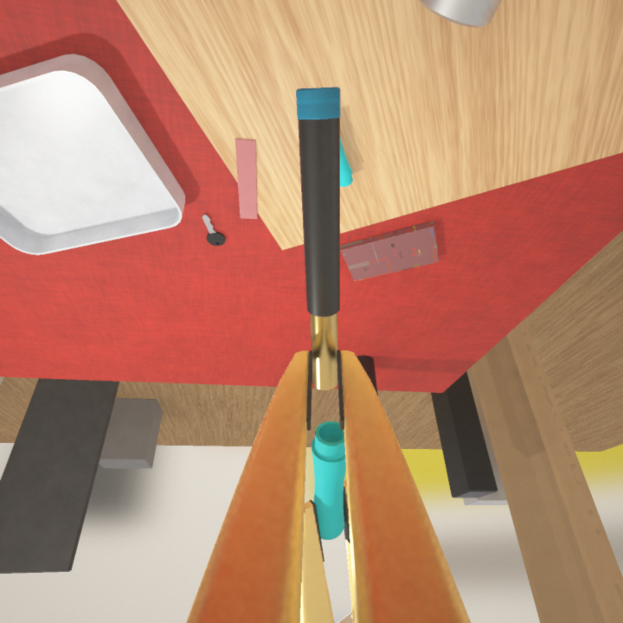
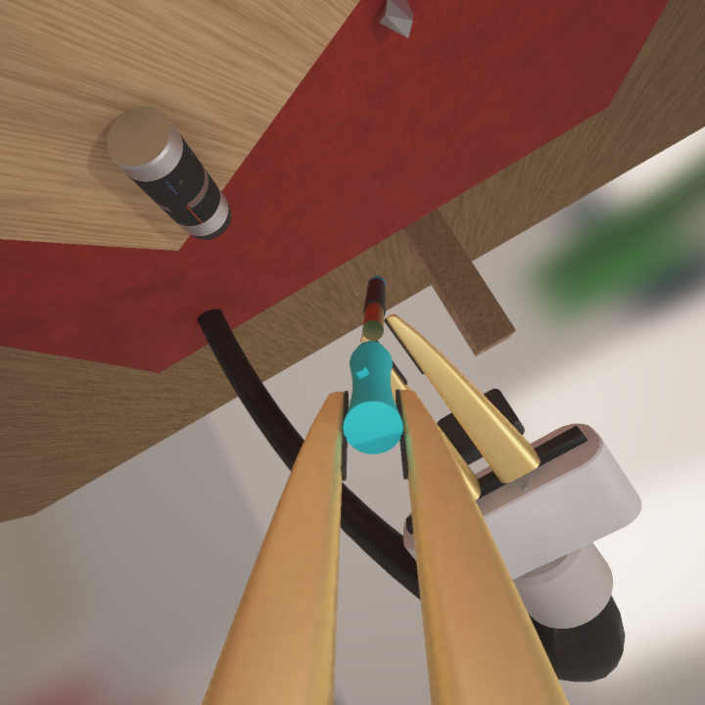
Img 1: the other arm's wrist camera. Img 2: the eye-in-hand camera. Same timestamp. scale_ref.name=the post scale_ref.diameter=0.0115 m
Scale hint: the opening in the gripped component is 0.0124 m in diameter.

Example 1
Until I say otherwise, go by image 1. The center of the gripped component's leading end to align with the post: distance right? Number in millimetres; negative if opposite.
-2.5

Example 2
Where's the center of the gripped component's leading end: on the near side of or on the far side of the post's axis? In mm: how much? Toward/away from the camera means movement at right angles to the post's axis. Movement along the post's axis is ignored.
near side, 2.9 mm

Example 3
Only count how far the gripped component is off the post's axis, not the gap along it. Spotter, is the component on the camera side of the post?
Yes

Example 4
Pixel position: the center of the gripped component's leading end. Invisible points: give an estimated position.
[331, 432]

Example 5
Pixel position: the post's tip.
[325, 382]

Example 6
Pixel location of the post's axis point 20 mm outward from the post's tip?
[326, 414]

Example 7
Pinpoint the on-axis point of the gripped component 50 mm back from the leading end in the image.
[328, 499]

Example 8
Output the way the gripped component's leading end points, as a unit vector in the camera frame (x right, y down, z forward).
[0.01, -0.87, -0.49]

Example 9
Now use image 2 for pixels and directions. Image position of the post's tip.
[372, 330]

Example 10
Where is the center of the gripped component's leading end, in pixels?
[370, 356]

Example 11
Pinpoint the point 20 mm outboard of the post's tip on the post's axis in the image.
[371, 343]

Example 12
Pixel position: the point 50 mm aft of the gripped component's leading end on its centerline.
[372, 401]

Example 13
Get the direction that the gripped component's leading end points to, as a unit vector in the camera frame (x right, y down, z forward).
[0.03, -0.32, 0.95]

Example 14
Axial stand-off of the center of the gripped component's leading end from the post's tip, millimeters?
28.7 mm

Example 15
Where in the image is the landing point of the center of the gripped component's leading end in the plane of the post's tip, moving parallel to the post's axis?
[372, 337]

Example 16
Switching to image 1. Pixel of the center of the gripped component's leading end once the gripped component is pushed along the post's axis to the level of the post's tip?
[331, 386]

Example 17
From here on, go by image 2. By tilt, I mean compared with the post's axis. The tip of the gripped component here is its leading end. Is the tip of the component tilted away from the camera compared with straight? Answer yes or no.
yes

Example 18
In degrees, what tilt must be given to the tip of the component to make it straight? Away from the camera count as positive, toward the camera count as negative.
-2°
